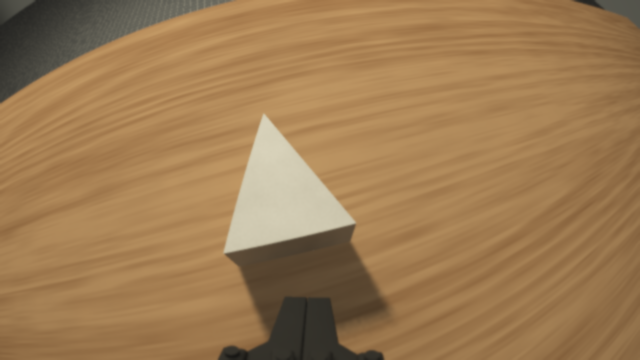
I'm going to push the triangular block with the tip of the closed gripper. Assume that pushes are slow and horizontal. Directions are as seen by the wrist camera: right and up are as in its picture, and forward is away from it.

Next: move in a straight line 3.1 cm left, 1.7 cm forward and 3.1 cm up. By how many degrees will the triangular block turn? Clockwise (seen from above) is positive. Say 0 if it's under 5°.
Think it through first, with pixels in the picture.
The push goes from (307, 311) to (241, 230).
In the picture, it goes mostly up.
The center of mass is at (282, 201).
The push's line passes left of the center of mass.
Pushing up, left of the center of mass, turns it clockwise.
Answer: 31

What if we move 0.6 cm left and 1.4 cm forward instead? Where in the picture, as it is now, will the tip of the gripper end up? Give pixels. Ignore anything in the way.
(296, 298)

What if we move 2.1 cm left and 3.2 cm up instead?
(254, 236)

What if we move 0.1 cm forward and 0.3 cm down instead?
(307, 316)

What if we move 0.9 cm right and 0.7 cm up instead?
(328, 295)
